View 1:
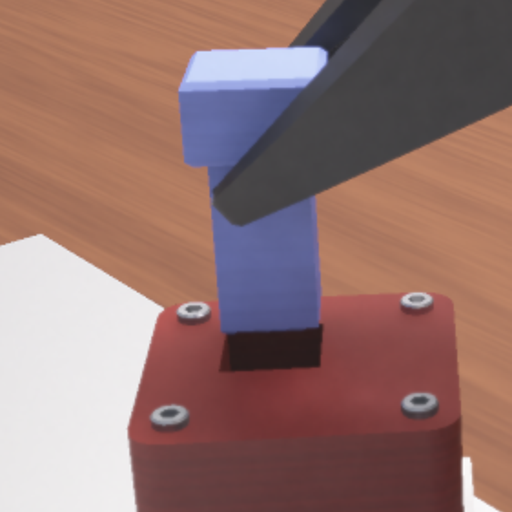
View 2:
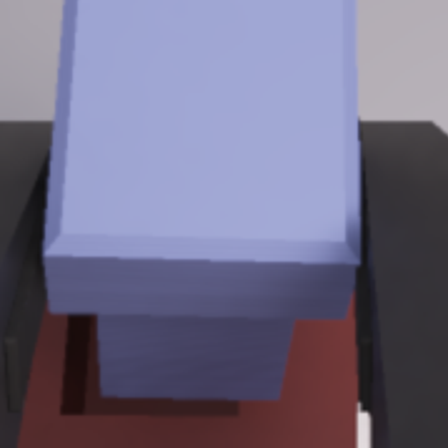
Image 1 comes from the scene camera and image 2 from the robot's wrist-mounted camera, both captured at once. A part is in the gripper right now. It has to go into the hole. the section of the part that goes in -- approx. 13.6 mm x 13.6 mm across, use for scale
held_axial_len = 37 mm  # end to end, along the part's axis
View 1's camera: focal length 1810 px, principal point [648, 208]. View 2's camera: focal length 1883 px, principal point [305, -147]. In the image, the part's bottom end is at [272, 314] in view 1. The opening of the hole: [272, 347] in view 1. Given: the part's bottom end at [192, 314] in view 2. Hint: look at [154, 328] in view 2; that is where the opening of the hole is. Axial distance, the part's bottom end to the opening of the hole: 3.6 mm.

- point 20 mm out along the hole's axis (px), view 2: [137, 233]
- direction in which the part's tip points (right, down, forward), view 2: [-0.07, 0.55, 0.83]
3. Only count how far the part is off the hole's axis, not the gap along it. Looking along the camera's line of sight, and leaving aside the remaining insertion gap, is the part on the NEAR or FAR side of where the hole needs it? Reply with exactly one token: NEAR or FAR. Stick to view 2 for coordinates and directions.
NEAR
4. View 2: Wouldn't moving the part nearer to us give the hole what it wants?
No
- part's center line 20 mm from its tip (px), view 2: [200, 215]
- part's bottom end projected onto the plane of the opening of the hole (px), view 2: [194, 329]
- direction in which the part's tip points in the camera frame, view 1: [0.00, 0.95, 0.32]
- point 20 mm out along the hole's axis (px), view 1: [262, 218]
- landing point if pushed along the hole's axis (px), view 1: [274, 336]
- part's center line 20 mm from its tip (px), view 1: [263, 182]
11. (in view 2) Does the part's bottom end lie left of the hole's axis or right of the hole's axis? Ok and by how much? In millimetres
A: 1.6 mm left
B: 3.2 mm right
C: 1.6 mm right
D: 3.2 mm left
B
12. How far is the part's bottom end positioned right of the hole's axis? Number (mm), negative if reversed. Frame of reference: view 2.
3.2
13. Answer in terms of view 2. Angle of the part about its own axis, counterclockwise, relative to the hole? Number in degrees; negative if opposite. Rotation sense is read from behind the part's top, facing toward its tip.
0.6
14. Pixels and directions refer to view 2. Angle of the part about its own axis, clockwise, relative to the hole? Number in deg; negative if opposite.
-0.6
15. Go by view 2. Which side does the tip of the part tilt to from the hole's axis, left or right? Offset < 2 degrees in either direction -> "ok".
left
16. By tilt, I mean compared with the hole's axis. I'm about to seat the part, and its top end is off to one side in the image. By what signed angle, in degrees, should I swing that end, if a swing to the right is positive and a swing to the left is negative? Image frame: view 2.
-3.8°
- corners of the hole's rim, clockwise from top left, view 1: [226, 327], [323, 323], [320, 367], [218, 372]
